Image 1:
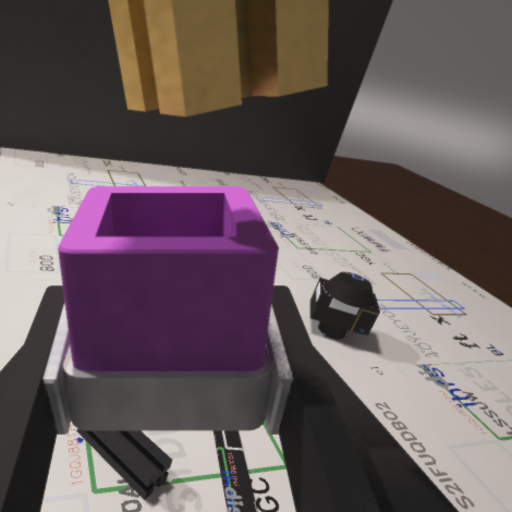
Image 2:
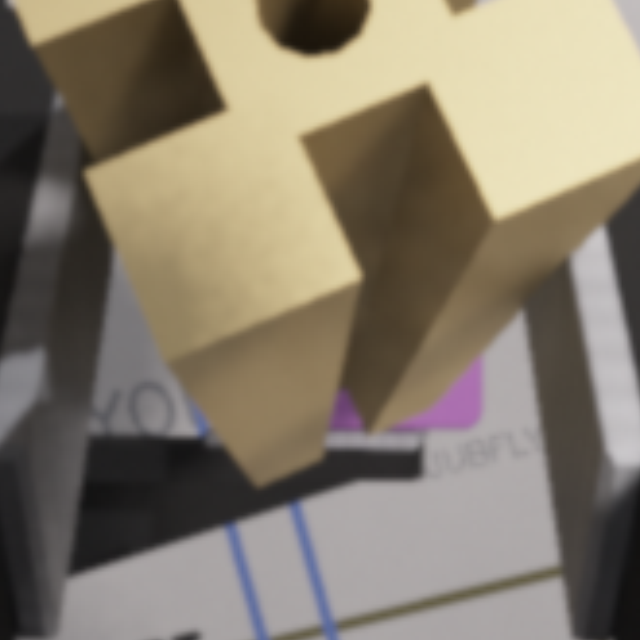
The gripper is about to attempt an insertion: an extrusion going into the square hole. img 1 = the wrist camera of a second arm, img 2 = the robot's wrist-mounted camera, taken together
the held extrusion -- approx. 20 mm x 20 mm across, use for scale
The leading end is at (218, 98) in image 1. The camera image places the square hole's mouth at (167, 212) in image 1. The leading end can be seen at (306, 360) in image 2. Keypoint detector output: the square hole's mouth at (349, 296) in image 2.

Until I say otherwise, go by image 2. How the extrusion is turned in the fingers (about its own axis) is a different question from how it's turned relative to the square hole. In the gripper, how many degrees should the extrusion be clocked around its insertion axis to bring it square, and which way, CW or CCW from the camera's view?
24° CW
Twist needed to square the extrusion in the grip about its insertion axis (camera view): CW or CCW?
CW
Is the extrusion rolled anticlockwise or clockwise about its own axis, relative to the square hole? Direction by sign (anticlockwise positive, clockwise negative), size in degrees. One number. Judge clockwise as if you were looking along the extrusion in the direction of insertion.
24
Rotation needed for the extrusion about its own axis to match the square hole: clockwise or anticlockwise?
Clockwise
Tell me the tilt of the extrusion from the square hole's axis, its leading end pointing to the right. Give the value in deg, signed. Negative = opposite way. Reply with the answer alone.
-1
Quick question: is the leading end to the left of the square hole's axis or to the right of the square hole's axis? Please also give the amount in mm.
4.9 mm left
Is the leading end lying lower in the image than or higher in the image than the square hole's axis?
Lower
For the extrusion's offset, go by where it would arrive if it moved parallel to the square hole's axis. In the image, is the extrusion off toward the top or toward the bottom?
Bottom
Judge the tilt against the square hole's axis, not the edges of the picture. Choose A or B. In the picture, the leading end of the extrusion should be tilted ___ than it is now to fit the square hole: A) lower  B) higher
B
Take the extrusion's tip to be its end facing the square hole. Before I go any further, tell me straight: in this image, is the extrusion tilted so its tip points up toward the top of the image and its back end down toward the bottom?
No
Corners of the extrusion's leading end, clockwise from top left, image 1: (127, 109), (241, 86), (327, 85), (185, 116)
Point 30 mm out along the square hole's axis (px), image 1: (168, 1)
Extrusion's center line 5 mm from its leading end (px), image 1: (215, 58)
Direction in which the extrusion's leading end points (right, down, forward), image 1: [0.15, 0.88, 0.45]
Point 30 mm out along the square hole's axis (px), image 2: (354, 294)
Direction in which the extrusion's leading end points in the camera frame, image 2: [0.00, 0.28, 0.96]
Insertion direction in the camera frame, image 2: [0.02, 0.14, 0.99]
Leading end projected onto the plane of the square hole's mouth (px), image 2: (308, 355)
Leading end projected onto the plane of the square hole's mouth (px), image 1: (212, 222)
